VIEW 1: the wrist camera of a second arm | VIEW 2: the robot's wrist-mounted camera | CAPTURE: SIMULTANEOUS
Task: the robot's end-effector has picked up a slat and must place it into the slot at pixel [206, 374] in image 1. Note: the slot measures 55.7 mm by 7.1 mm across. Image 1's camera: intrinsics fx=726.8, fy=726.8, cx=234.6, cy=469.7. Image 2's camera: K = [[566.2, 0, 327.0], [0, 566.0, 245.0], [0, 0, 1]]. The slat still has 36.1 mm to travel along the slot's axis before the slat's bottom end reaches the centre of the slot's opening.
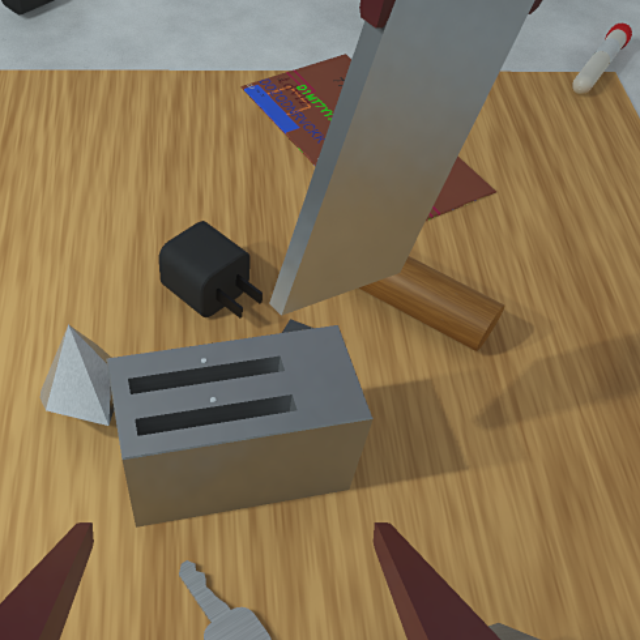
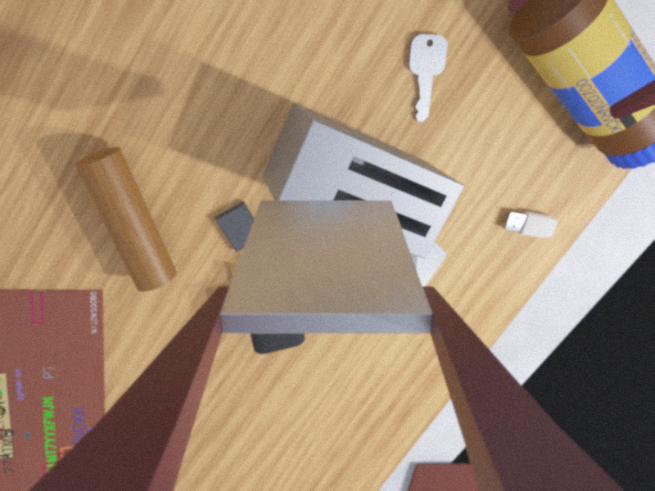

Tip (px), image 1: (338, 287)
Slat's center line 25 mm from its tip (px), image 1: (366, 220)
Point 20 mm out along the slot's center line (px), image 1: (206, 337)
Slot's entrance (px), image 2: (383, 214)
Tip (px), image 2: (326, 206)
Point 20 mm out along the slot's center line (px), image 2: (397, 228)
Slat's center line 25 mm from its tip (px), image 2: (326, 227)
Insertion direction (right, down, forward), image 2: [-0.23, -0.38, 0.90]
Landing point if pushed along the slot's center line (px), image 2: (308, 182)
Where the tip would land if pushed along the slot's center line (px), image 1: (323, 359)
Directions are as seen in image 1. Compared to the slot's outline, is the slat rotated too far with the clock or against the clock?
against
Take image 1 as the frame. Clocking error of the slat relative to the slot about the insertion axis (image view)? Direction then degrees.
CCW 25 deg
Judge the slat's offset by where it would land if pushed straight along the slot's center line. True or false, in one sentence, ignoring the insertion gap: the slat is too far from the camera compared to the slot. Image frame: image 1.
True, it is too far from the camera.
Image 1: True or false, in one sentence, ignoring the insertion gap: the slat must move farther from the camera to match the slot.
False, it must not move farther from the camera.
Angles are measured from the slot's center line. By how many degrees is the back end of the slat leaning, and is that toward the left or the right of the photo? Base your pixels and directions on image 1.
11°, toward the right.
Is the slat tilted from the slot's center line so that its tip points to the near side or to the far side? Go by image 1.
Near side
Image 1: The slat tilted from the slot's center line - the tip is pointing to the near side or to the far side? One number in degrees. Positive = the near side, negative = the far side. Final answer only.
8
